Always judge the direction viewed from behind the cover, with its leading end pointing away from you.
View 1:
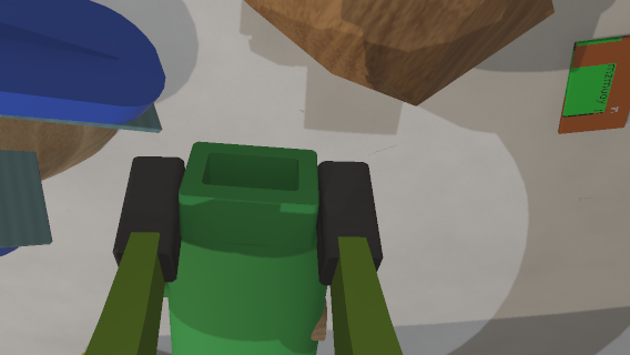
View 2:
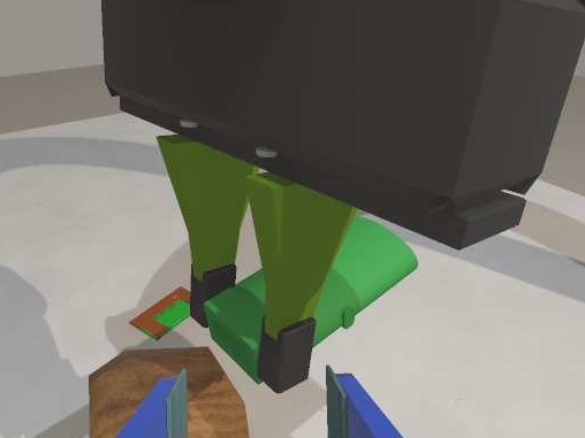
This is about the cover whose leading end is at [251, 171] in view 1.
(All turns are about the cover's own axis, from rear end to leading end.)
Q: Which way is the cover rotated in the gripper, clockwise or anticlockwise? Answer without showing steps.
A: Anticlockwise

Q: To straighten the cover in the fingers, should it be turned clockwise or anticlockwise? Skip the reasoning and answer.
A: Clockwise
